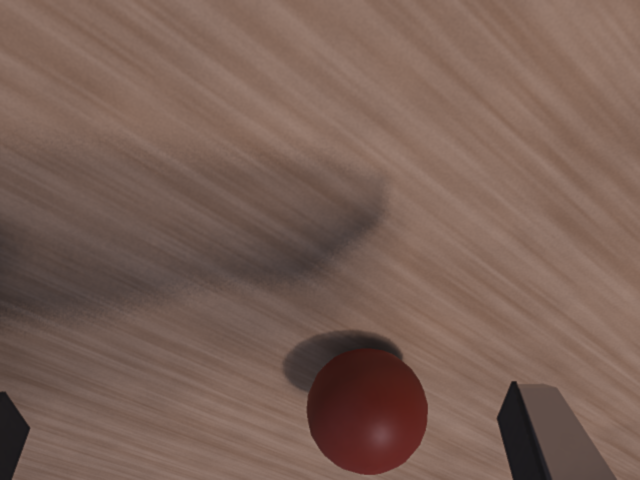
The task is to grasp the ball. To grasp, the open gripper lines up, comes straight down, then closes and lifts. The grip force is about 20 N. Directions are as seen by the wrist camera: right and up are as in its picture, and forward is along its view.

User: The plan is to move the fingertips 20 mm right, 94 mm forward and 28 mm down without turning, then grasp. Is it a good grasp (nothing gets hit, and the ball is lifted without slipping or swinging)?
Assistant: Yes

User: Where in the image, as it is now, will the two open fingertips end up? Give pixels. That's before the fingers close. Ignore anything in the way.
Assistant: (210, 411) and (475, 406)

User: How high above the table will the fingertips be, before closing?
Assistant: 21 mm

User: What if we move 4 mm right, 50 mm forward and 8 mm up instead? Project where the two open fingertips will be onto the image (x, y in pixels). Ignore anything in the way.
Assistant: (123, 329) and (460, 323)

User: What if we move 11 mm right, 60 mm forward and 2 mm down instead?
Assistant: (160, 358) and (478, 351)
